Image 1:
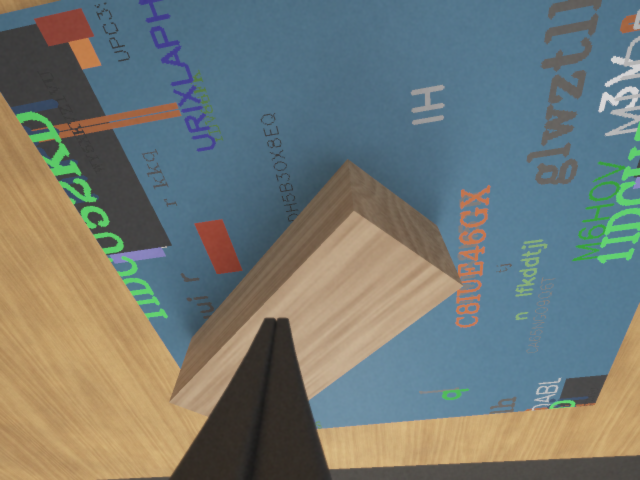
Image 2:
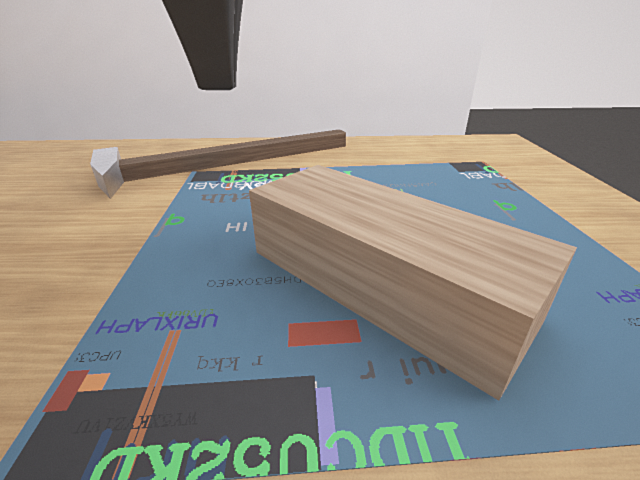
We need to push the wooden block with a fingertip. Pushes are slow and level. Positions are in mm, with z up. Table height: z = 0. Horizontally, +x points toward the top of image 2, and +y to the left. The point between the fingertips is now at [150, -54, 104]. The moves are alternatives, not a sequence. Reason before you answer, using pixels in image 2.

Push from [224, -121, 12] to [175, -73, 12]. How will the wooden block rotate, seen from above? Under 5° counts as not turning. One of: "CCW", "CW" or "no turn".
Center of mass: [383, 250]
Path: [347, 200] to [279, 233]
Looking along the push, its line passes 70 mm right of the center of mass.
Pushing on the right turns it counterclockwise.
Answer: CCW

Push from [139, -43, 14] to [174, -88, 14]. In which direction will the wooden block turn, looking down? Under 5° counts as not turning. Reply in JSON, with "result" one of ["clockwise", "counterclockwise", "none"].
Center of mass: [383, 250]
Path: [219, 264] to [301, 231]
Looking along the push, its line passes 58 mm left of the center of mass.
Pushing on the left turns it clockwise.
Answer: {"result": "clockwise"}

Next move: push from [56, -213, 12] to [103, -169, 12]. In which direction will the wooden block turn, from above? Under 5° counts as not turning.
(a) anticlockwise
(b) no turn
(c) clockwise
Center of mass: [383, 250]
Path: [629, 395] to [464, 308]
The line of the push goes through the center of mass.
That leaves almost no lever to turn it.
Answer: b
